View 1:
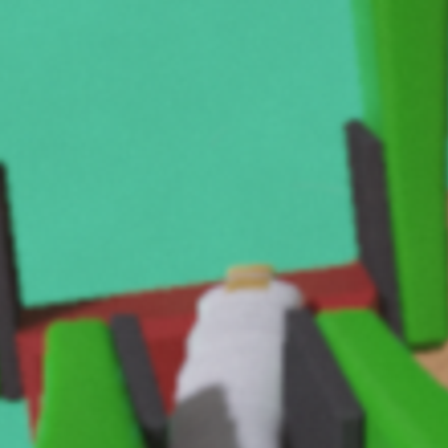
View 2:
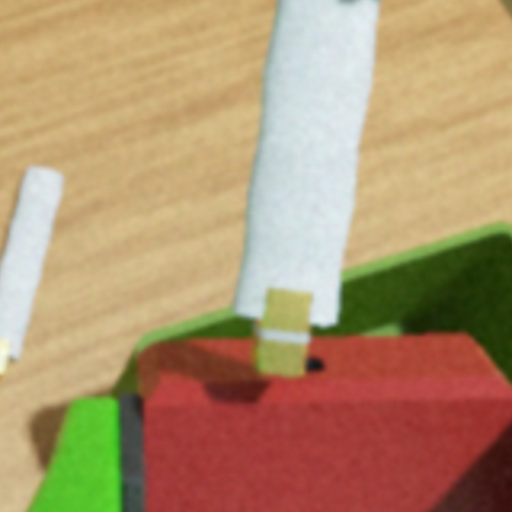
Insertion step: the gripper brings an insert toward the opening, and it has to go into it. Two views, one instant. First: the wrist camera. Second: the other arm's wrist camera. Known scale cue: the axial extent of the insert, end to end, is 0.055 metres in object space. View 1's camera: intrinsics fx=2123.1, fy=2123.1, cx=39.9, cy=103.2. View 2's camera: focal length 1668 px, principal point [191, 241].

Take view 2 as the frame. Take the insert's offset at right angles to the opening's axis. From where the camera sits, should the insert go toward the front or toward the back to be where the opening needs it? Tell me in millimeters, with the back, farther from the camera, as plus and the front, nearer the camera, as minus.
+9.8 mm
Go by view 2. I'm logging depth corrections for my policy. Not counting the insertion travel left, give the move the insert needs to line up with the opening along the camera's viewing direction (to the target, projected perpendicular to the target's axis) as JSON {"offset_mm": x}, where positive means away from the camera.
{"offset_mm": 9.8}
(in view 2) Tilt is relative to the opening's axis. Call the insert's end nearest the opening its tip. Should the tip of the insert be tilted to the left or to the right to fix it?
The tip should be tilted to the right.
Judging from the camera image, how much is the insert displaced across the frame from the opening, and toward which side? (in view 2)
2.0 mm toward the left
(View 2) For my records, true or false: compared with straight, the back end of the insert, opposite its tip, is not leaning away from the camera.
False
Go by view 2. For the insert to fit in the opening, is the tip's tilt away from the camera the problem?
No
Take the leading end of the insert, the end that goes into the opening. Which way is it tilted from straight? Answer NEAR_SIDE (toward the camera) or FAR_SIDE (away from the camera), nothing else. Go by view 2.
NEAR_SIDE
